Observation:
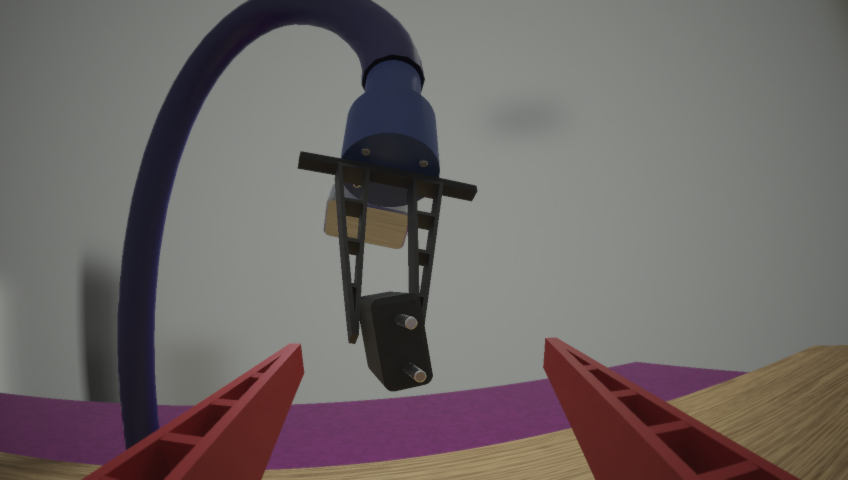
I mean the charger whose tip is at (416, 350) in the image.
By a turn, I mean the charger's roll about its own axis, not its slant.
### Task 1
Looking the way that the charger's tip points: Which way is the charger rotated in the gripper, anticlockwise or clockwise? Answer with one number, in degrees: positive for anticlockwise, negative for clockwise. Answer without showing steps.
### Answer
-17
